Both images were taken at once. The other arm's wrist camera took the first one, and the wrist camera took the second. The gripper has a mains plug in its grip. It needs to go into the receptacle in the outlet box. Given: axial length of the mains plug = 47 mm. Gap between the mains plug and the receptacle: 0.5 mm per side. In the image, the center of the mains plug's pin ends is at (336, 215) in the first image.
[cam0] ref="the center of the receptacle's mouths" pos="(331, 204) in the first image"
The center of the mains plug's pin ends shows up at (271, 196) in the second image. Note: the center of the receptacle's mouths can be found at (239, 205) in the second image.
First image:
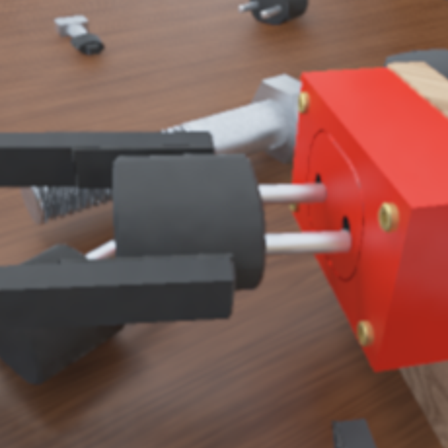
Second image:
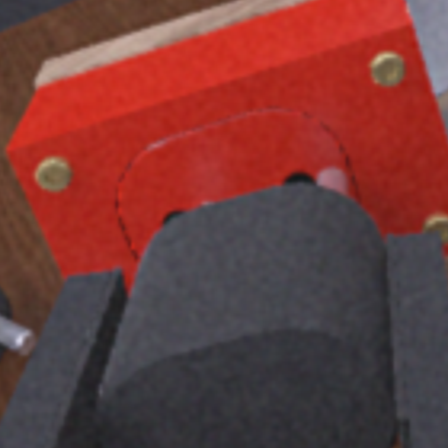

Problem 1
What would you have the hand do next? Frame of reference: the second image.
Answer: Tilt the mains plug's tail end 4 degrees right, pivoting on its tip. Move the mains plug 4.8 mm left and 2.0 mm away from the camera. Then push it straight in.
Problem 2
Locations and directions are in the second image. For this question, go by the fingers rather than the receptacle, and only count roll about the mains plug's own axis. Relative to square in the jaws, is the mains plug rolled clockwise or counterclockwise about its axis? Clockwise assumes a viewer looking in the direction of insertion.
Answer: counterclockwise
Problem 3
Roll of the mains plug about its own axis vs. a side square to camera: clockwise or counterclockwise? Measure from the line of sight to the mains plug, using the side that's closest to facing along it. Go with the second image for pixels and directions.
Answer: counterclockwise
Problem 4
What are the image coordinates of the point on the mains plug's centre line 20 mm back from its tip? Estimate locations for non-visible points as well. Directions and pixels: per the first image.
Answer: (246, 220)
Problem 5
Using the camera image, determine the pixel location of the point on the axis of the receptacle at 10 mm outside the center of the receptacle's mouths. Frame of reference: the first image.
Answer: (288, 208)
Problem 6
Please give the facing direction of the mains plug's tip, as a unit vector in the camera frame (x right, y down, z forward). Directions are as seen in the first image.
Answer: [0.99, -0.05, 0.14]
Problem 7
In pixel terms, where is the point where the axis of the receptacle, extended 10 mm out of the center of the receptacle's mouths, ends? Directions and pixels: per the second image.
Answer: (237, 243)
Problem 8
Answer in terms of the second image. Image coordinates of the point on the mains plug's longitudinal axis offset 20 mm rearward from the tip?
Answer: (263, 274)
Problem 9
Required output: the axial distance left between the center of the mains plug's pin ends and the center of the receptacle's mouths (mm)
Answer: 0.7
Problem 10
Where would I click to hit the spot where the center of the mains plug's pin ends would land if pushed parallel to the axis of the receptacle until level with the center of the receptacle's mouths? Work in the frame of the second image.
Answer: (271, 193)
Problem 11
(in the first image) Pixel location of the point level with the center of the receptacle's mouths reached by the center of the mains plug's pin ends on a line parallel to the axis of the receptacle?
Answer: (339, 215)
